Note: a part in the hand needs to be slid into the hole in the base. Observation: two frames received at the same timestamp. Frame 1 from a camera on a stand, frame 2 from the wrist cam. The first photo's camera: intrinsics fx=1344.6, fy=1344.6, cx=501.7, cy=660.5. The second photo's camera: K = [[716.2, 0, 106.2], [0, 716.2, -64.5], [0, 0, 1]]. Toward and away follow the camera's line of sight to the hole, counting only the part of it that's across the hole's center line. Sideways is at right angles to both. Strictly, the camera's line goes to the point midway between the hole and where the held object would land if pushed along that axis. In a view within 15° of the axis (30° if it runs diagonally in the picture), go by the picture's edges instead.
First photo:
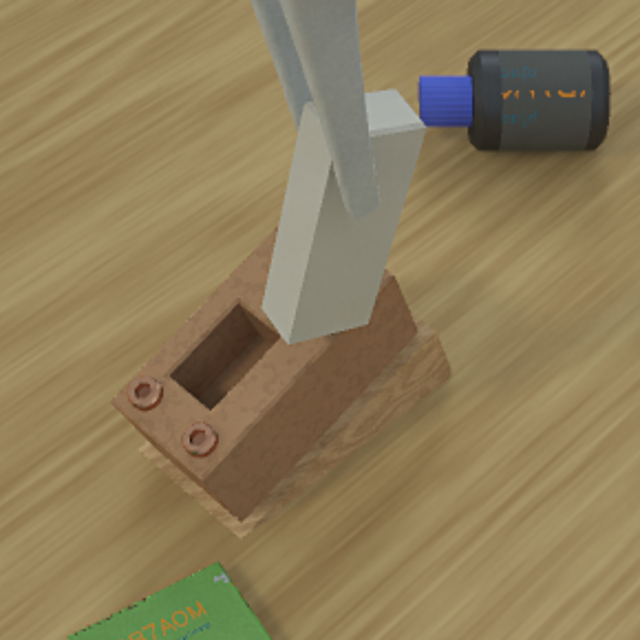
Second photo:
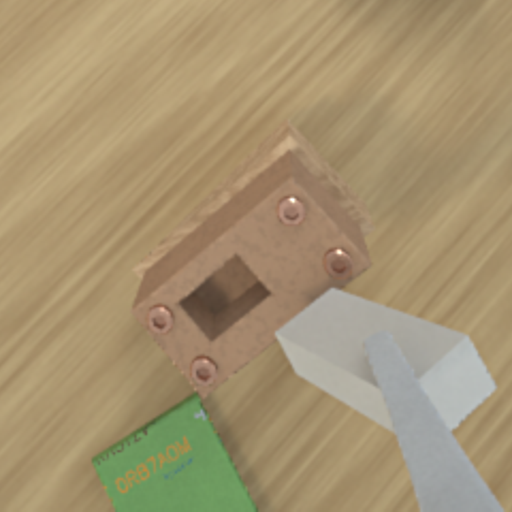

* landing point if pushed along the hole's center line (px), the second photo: x=311, y=310
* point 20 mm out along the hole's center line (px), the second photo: x=218, y=346
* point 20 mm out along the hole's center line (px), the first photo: x=184, y=301
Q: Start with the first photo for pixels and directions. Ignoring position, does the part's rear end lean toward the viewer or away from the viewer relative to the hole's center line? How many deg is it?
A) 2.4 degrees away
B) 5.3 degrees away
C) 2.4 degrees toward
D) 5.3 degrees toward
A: A
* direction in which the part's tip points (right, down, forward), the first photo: [-0.30, 0.53, 0.79]
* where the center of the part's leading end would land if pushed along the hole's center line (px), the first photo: x=326, y=340
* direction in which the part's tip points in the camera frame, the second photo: [-0.25, 0.27, 0.93]
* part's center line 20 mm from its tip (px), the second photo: x=365, y=353
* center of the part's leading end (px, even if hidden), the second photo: x=313, y=328
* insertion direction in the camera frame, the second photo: [0.22, 0.00, 0.98]
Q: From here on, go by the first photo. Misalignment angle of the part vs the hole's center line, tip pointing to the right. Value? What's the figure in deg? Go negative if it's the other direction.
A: -31.6
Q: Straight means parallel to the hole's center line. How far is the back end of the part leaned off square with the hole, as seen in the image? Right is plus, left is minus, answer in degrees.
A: 31.6°
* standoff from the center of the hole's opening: 8 mm
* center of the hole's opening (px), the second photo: x=223, y=299
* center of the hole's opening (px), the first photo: x=223, y=355
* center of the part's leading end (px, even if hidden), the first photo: x=314, y=318
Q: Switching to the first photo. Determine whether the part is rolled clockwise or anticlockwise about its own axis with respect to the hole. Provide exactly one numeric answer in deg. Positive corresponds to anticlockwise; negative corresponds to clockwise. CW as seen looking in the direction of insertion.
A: -14.2
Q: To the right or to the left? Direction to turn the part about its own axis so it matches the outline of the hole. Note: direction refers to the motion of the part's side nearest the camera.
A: right
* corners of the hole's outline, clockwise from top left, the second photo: x=177, y=304, x=236, y=255, x=271, y=295, x=211, y=344
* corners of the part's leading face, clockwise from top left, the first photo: x=265, y=312, x=340, y=294, x=362, y=325, x=288, y=344
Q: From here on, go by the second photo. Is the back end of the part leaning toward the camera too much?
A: Yes
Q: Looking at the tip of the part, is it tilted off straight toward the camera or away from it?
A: Away
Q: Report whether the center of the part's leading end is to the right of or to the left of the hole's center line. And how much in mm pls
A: 20 mm right
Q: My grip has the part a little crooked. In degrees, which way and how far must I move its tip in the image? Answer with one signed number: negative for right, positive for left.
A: -26.7°
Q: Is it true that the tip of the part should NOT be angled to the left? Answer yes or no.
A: yes
